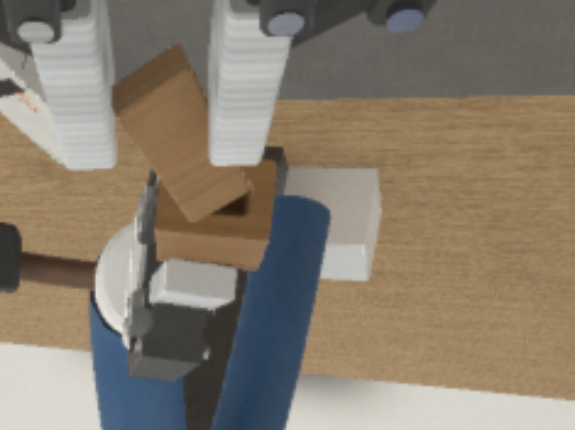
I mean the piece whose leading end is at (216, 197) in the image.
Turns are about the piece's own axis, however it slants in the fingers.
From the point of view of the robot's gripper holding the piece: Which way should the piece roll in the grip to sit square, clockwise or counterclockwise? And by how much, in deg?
21° clockwise
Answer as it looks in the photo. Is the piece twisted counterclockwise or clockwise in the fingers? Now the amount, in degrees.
21° counterclockwise
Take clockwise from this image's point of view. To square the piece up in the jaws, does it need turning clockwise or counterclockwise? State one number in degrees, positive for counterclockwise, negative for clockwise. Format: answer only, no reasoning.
-21
